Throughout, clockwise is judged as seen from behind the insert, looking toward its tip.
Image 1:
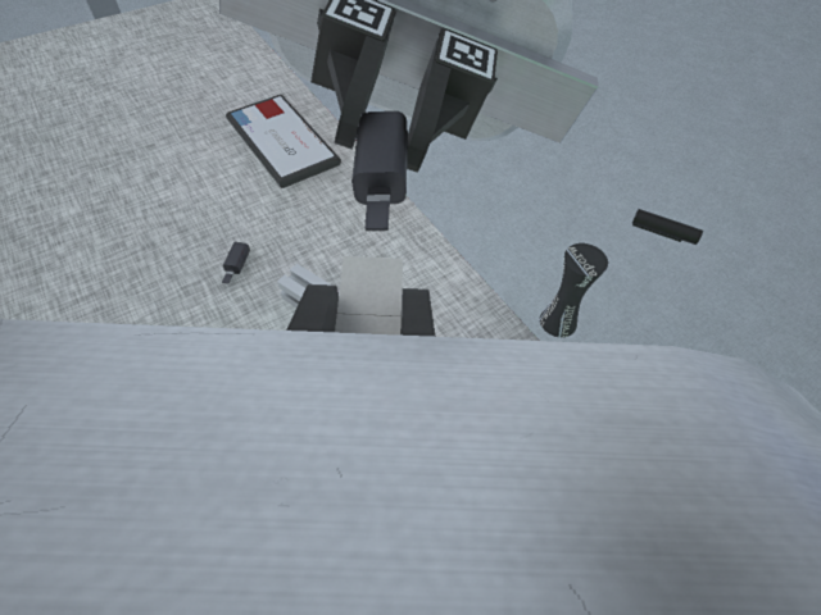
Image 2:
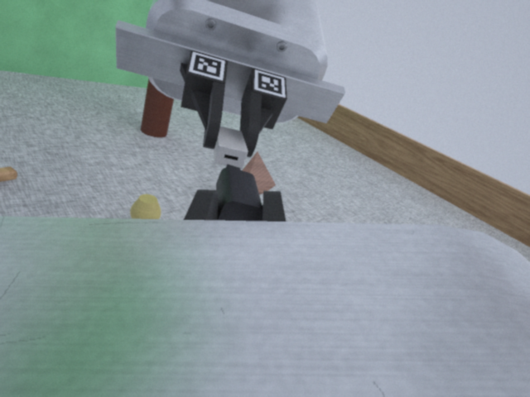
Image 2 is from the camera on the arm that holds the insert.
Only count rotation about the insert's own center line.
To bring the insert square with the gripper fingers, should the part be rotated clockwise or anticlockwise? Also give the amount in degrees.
anticlockwise, 20°
